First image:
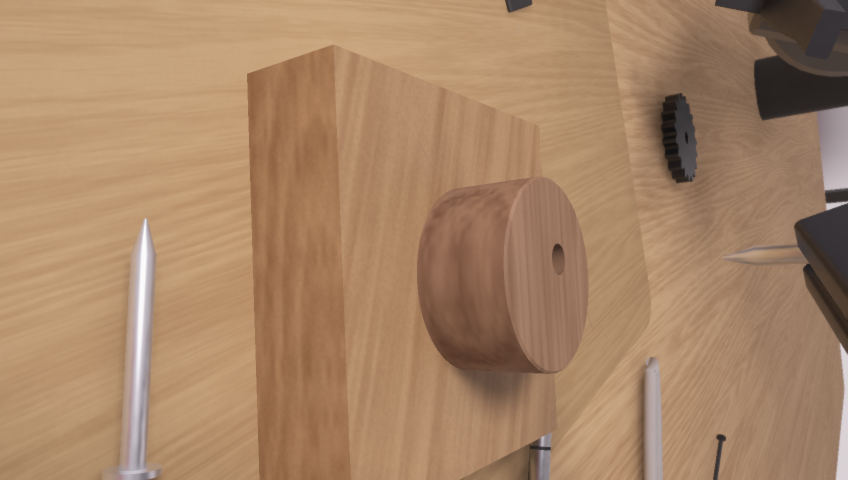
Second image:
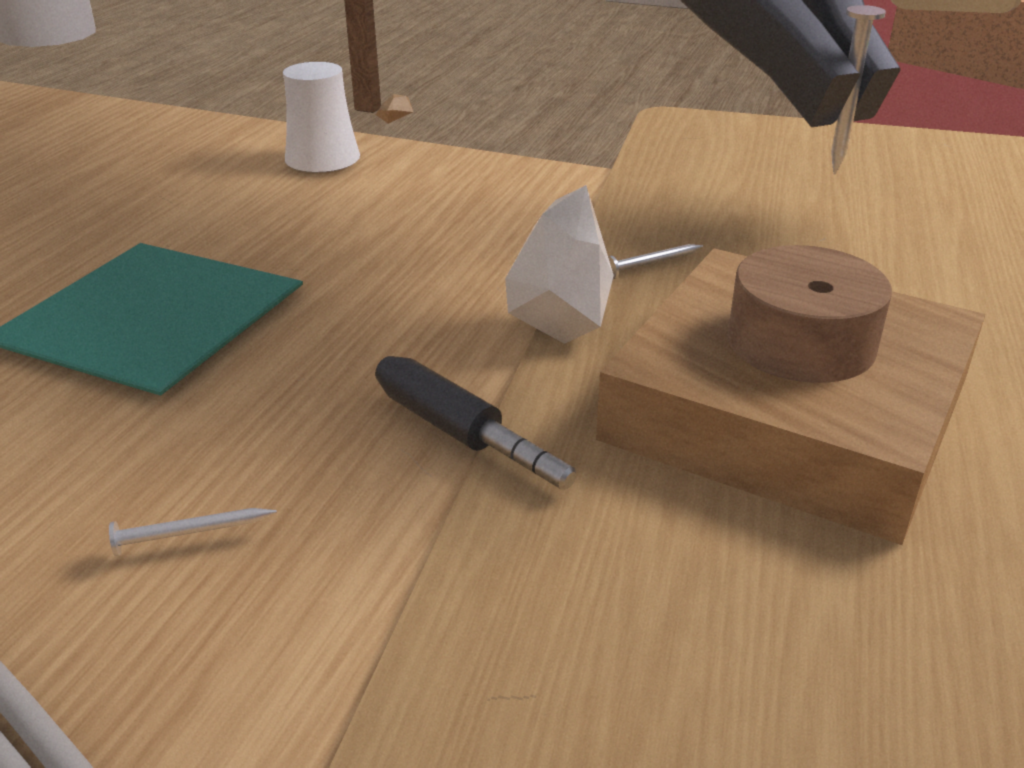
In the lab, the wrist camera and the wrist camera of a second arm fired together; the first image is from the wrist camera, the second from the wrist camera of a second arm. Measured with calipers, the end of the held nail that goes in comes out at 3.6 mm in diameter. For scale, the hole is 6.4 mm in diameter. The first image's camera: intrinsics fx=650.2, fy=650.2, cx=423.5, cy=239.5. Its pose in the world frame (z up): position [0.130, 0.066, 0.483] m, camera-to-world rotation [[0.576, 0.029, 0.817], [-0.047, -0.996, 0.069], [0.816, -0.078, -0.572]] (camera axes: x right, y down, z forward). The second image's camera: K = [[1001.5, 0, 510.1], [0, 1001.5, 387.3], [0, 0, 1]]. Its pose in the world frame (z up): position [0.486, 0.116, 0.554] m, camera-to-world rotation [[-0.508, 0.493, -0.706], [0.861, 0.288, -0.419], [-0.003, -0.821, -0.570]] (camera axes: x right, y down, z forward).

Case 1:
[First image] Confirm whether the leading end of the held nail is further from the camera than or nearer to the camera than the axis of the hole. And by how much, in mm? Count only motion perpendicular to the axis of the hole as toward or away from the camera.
1 mm further
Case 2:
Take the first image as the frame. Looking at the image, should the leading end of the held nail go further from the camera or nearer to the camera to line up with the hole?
Nearer
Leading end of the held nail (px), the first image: (722, 258)
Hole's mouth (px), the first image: (558, 259)
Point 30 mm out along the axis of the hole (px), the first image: (717, 248)
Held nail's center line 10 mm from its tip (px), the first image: (786, 254)
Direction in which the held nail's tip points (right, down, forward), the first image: [-0.82, 0.08, 0.57]
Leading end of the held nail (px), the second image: (834, 174)
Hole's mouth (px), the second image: (820, 286)
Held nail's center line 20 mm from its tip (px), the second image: (850, 90)
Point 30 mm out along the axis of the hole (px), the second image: (842, 175)
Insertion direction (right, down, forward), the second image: [0.00, 0.82, 0.57]
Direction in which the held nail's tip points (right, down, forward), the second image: [0.00, 0.82, 0.57]
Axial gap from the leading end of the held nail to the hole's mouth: 30 mm
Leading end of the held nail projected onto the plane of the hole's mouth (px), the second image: (812, 287)
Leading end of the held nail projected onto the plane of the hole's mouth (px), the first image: (561, 267)
